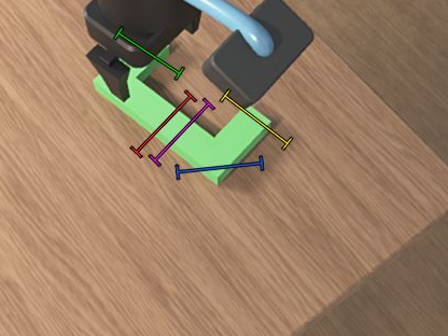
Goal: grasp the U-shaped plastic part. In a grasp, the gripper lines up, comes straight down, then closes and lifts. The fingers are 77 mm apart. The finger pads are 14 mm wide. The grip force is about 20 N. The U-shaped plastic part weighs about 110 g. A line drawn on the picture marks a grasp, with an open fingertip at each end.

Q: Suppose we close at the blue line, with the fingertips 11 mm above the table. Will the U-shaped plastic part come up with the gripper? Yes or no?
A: No
